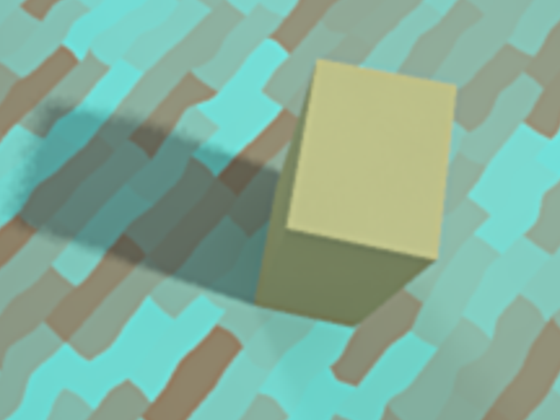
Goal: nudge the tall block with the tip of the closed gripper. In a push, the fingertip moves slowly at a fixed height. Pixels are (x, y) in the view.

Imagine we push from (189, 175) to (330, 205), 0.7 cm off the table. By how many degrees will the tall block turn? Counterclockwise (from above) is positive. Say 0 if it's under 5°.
-37

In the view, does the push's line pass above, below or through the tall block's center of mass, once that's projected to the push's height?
Above it

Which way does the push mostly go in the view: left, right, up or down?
right
